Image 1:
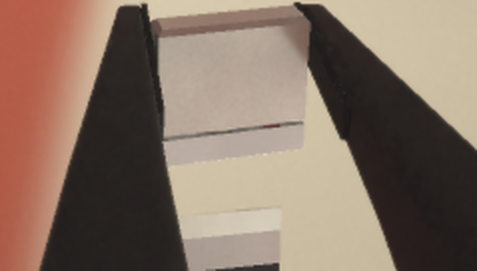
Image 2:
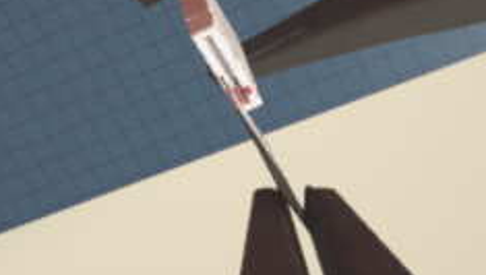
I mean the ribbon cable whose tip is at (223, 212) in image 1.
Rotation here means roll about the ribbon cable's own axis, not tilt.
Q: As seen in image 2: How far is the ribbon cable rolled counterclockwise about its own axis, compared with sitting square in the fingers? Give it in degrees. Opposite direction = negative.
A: 30
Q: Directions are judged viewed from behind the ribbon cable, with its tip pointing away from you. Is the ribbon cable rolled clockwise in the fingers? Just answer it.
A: no
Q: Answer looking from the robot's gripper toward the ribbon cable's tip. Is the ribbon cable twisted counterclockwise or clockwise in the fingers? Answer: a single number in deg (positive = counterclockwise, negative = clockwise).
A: 30
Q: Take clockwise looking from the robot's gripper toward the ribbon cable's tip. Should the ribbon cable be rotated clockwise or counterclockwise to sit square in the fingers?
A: clockwise
